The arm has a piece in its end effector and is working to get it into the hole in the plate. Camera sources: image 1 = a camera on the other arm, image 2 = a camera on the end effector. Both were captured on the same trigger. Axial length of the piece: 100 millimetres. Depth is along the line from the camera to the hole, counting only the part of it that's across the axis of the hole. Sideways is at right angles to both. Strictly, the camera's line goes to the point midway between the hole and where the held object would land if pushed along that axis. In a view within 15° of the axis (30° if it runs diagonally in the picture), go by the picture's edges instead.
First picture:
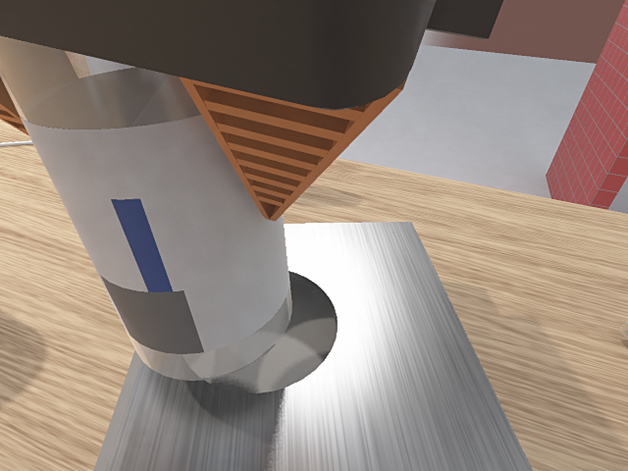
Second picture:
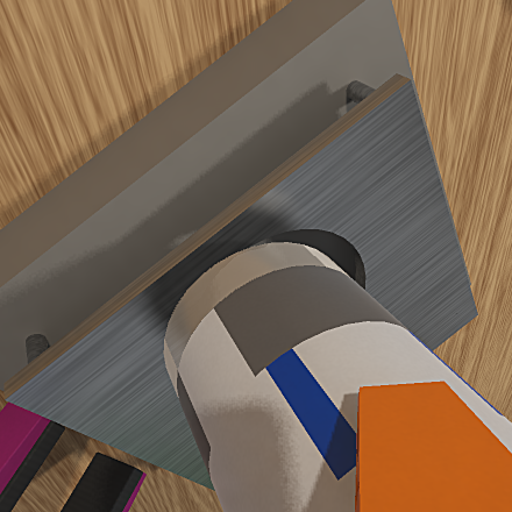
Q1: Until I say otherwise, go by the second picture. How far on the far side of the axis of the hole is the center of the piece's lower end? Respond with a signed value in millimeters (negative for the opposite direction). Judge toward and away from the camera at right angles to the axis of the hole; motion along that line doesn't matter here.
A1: -12.6
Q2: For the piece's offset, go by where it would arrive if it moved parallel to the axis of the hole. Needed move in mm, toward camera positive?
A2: -12.6 mm
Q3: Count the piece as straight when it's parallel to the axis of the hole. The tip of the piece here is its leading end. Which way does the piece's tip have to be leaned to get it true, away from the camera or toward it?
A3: Toward
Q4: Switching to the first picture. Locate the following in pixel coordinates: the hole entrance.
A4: (260, 320)
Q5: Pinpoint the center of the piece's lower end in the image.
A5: (216, 315)
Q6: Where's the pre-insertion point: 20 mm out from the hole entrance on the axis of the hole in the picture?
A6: (256, 278)
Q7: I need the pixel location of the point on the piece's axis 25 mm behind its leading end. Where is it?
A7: (199, 255)
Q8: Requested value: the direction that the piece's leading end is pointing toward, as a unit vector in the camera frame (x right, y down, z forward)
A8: [0.04, 0.81, 0.59]
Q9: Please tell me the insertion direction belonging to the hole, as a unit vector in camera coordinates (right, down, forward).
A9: [-0.04, 0.79, 0.61]
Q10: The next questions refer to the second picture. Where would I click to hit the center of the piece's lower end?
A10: (259, 327)
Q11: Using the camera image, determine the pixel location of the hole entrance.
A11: (284, 314)
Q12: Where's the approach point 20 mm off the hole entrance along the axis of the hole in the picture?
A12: (318, 361)
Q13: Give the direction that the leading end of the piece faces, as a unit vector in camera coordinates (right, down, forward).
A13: [-0.45, -0.51, 0.73]
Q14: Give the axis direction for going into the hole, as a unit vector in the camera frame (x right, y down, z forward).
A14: [-0.46, -0.57, 0.68]
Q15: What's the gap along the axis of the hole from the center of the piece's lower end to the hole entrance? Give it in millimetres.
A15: 10.1 mm
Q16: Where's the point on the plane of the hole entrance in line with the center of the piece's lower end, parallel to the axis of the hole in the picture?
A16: (244, 303)
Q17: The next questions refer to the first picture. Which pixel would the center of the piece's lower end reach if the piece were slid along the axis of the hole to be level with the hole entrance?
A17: (219, 336)
